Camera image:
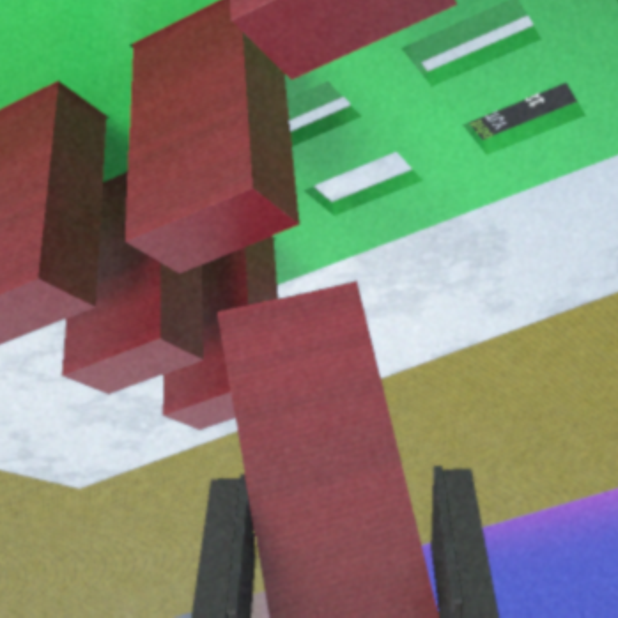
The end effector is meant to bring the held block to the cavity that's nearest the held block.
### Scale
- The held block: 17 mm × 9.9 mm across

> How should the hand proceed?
Swing the held block's rear end 6° left and 12° toward the camera, pivoting on its tip. Turn it 29° counterclockwise, as seen from its rear end. Shift the held block 3 mm right and 6 mm away from the camera. Then push it straight in.
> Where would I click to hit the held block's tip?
[288, 306]
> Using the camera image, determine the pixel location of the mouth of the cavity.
[295, 121]
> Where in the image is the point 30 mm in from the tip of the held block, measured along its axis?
[343, 572]
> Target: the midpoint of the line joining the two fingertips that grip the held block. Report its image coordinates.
[342, 510]
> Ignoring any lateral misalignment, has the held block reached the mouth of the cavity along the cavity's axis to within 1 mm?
No
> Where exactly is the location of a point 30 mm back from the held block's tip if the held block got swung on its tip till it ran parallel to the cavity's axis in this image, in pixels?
[311, 572]
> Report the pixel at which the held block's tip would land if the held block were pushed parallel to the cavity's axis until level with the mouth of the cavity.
[270, 99]
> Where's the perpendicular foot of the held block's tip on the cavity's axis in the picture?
[316, 323]
